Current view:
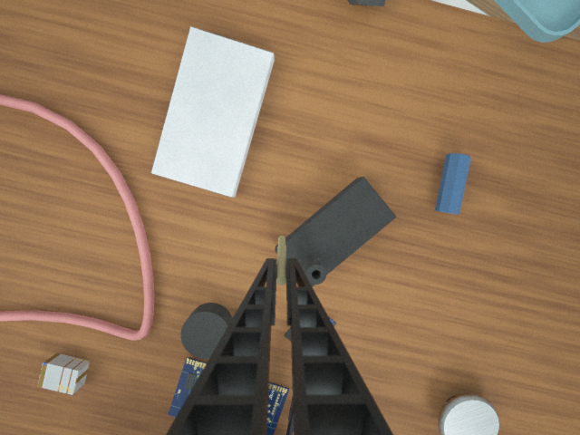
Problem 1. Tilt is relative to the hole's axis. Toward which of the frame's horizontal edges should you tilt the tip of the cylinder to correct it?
Toward the bottom edge
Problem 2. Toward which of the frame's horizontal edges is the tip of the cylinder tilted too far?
Toward the top edge
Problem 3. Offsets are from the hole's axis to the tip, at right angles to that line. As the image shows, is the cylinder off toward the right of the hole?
No
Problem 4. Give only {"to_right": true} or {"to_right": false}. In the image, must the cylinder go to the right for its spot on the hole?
{"to_right": true}
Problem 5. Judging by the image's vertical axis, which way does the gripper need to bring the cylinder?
Down
